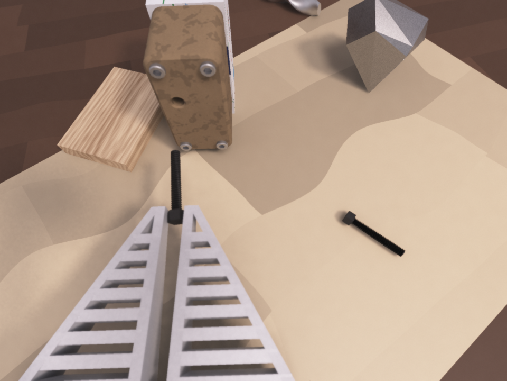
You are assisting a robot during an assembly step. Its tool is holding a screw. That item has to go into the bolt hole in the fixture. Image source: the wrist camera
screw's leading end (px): [175, 152]
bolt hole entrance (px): [177, 102]
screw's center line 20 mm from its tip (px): [176, 196]
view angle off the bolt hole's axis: 48.0 deg
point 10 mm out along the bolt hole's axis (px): [175, 121]
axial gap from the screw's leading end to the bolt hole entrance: 23.3 mm
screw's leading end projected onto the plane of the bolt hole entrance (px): [179, 108]

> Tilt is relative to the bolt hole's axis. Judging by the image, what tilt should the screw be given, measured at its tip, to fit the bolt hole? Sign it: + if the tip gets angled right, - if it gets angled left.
5.6°

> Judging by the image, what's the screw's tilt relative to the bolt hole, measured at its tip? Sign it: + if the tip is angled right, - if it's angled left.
-5.6°

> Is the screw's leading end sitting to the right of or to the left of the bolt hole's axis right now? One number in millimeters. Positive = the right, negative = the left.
1.1

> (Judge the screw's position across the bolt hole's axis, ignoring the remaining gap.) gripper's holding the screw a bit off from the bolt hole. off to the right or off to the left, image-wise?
to the right

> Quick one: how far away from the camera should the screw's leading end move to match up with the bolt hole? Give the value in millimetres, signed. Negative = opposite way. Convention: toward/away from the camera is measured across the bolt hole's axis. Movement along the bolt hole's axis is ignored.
-3.1
